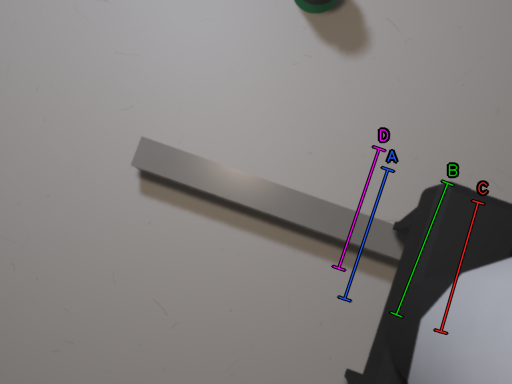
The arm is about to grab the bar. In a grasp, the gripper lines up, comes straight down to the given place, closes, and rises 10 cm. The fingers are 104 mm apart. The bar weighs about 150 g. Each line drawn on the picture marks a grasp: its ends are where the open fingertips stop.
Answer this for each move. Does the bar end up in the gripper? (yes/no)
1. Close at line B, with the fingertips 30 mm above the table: no
